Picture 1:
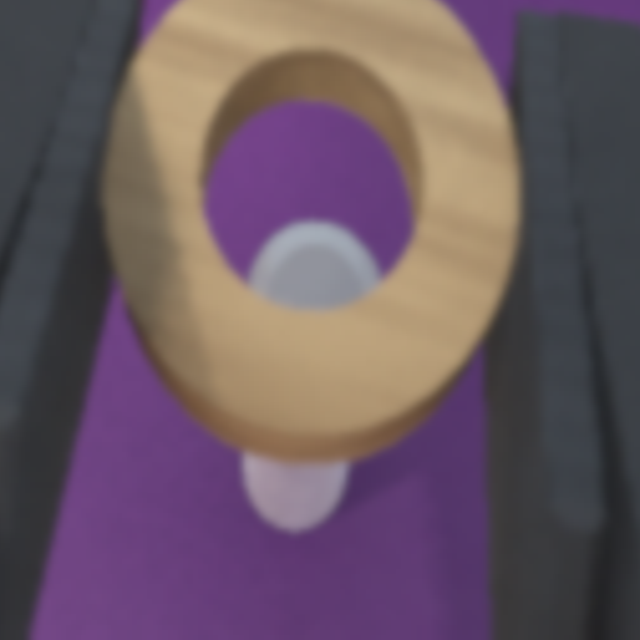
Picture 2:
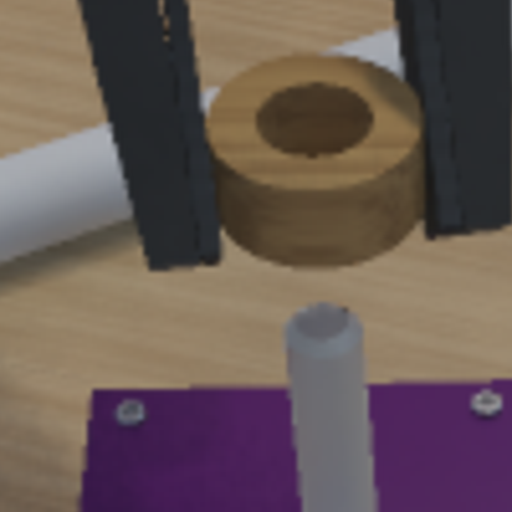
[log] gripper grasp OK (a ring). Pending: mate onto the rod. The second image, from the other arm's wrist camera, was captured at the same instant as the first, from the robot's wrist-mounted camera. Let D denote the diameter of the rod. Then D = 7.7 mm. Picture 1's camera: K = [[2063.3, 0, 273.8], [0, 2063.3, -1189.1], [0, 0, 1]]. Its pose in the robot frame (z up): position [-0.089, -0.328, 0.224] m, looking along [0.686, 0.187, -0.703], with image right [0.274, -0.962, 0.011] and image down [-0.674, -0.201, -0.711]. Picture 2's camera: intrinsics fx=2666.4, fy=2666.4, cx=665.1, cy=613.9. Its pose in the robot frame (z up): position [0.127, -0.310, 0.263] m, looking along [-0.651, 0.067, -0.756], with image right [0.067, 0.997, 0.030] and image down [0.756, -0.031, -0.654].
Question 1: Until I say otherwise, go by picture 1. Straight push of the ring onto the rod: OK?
Yes. It's lined up and straight, so guide it straight on.
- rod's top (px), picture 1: x=315, y=299
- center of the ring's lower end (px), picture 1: x=307, y=220
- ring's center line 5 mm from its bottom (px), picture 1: x=309, y=197
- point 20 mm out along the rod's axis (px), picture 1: x=326, y=216
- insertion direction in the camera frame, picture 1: [-0.01, 0.71, 0.70]
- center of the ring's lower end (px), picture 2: x=321, y=201
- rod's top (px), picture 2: x=322, y=321
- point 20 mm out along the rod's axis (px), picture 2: x=307, y=160
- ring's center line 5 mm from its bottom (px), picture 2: x=317, y=159
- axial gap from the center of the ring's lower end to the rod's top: 15.5 mm
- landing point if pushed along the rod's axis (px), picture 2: x=331, y=323
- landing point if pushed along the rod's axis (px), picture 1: x=301, y=284
